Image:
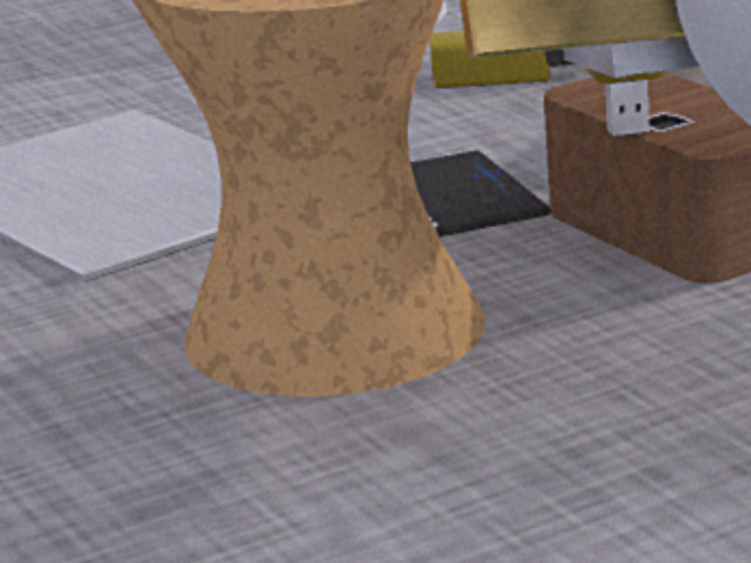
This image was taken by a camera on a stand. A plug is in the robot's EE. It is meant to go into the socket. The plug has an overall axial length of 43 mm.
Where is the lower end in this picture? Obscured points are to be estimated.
(626, 129)
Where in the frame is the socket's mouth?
(663, 121)
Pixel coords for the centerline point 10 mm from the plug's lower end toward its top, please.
(624, 83)
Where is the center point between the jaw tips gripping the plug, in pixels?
(615, 26)
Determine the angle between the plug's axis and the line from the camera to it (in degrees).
70.8 deg
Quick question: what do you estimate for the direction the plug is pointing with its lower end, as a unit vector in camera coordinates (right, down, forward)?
[0.01, 0.84, 0.54]
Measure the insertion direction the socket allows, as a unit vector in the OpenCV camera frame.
[0.01, 0.84, 0.54]
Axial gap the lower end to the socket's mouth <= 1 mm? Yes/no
yes
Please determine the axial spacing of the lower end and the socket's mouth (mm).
0.1 mm
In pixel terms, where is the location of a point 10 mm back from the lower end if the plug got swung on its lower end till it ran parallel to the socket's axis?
(624, 83)
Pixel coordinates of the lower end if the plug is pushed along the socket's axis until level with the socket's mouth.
(626, 129)
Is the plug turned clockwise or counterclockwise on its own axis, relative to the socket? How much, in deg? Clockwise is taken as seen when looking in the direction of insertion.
clockwise, 22.3 deg
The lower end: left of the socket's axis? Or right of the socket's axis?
left
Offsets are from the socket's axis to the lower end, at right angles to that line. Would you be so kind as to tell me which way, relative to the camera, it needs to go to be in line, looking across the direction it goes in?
Away from the camera
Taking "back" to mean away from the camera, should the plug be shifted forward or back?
back
